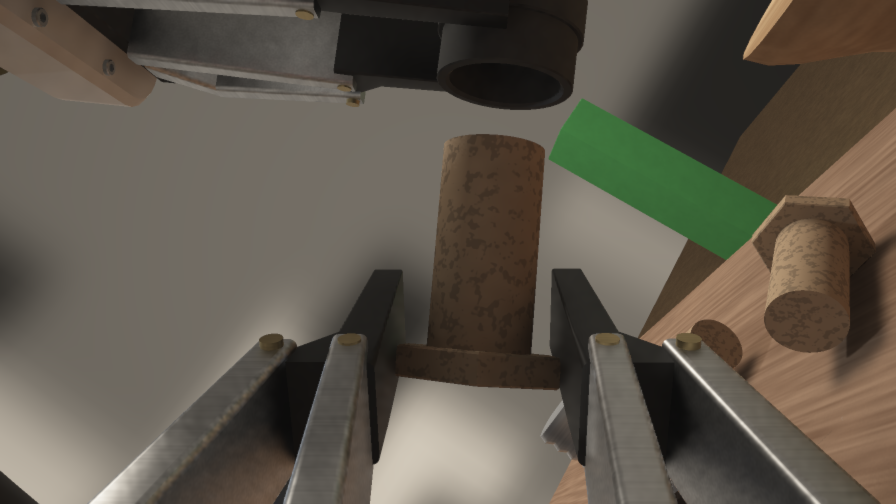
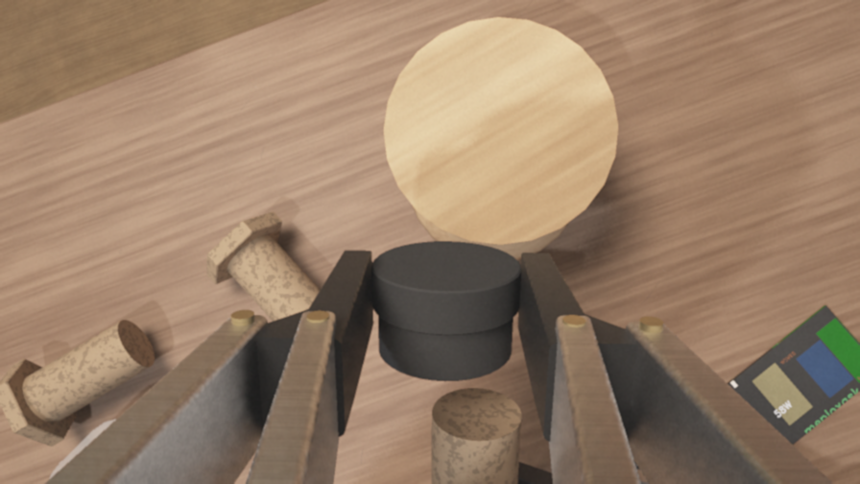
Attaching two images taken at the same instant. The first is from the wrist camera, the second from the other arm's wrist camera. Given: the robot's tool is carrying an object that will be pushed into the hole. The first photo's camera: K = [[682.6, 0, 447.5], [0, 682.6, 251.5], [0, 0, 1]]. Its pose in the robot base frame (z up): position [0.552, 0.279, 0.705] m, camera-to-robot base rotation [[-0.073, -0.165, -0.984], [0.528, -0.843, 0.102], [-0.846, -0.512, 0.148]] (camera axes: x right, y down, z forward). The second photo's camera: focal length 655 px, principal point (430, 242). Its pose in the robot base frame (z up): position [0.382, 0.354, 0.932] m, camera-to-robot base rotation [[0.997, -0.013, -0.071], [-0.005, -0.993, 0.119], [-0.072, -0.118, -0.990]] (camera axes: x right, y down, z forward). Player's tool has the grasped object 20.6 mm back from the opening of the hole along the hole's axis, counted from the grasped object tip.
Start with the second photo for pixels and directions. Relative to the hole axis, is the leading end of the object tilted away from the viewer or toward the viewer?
Toward
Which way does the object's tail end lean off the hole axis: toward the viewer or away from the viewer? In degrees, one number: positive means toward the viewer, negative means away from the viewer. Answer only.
-2
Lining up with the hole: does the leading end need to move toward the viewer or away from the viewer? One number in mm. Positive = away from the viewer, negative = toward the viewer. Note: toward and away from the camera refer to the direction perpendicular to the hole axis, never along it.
0.3
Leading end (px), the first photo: (494, 149)
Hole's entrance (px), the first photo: (504, 87)
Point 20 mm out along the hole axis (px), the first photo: (495, 156)
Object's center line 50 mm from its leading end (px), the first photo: (479, 342)
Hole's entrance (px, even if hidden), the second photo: (445, 348)
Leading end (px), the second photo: (476, 412)
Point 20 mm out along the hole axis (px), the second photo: (444, 409)
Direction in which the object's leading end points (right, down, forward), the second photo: [0.00, -0.94, -0.35]
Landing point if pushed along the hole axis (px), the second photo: (478, 349)
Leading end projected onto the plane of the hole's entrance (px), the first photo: (503, 73)
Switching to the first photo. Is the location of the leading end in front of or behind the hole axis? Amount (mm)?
In front, 9.5 mm
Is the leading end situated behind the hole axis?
No
